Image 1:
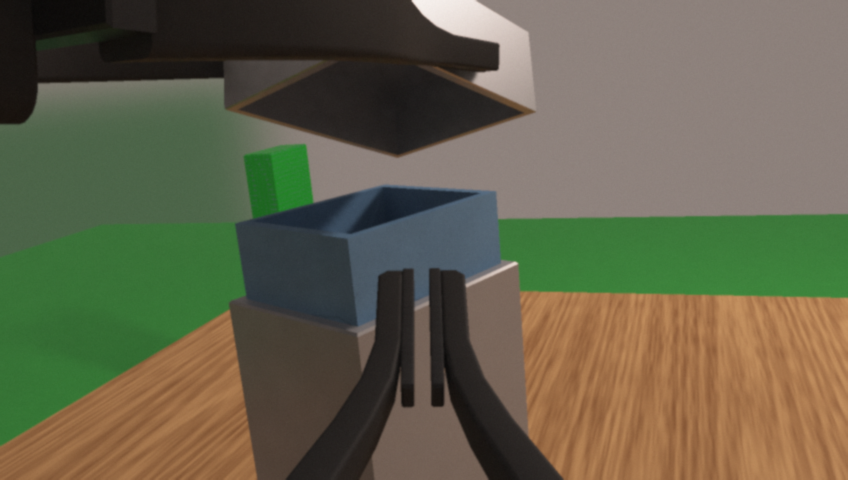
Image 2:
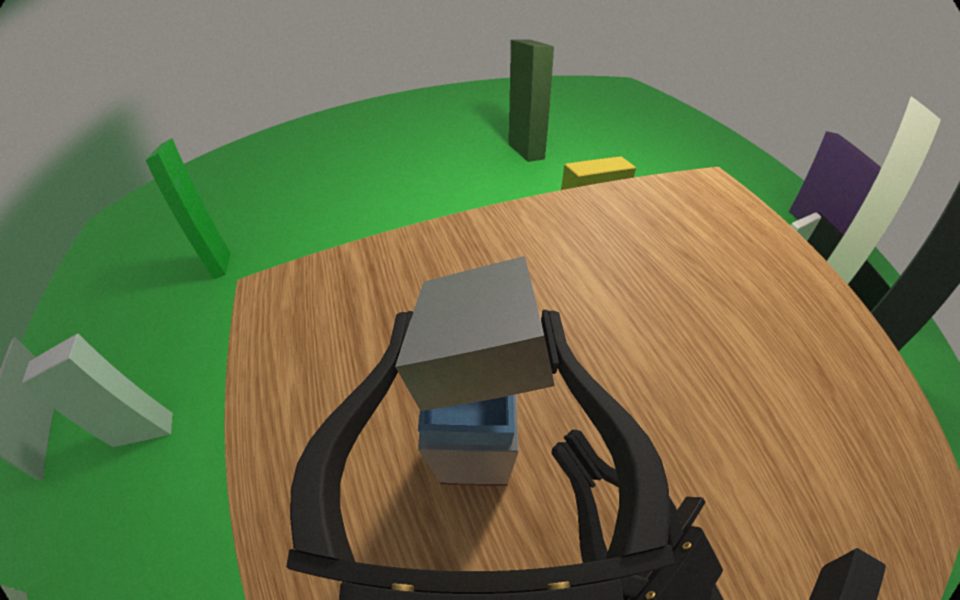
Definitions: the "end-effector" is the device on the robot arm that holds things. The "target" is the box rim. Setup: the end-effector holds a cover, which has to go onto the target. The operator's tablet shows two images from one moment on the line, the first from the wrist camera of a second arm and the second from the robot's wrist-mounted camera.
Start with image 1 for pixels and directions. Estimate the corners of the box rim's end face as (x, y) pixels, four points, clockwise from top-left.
[234, 223], [384, 184], [496, 191], [347, 238]
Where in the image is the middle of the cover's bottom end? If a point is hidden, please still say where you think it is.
[387, 111]
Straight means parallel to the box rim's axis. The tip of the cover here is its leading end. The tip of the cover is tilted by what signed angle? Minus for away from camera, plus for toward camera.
+25°
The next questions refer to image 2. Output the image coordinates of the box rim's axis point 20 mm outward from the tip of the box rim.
[465, 355]
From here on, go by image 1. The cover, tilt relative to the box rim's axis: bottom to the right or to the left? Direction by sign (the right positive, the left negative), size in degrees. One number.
-3
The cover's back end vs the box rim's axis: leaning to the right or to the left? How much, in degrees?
3° right
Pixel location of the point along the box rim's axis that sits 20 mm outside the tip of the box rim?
[360, 129]
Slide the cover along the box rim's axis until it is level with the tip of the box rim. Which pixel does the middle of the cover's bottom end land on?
[396, 207]
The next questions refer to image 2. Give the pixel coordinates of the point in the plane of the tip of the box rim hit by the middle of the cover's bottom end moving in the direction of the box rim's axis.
[486, 374]
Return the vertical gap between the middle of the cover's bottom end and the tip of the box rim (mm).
24.2
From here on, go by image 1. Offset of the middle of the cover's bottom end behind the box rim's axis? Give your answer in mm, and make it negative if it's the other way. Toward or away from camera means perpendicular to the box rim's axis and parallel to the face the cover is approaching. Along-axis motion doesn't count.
-5.0
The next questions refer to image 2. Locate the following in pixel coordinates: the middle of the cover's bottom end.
[485, 347]
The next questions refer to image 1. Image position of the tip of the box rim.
[369, 206]
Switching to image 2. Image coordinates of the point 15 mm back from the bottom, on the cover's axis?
[475, 318]
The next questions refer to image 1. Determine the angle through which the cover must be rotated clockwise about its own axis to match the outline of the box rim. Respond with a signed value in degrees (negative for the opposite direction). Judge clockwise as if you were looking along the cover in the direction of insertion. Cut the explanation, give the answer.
3
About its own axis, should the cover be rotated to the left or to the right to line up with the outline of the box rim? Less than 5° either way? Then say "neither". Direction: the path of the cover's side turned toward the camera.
neither
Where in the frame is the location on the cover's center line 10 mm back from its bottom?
[384, 73]
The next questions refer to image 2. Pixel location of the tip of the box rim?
[467, 377]
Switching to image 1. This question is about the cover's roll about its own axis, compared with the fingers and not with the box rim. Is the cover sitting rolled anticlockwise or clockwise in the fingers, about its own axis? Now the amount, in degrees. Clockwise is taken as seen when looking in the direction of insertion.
2° clockwise
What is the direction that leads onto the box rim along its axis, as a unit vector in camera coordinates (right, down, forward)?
[0.09, 0.97, 0.24]
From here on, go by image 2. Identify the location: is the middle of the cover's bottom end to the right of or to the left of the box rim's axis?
Right
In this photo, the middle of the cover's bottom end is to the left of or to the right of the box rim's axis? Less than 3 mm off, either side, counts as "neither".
Right
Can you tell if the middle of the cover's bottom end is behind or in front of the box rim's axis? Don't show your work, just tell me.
Behind
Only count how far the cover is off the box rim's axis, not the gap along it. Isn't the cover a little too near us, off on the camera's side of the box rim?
No
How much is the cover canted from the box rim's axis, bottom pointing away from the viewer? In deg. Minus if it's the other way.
-21
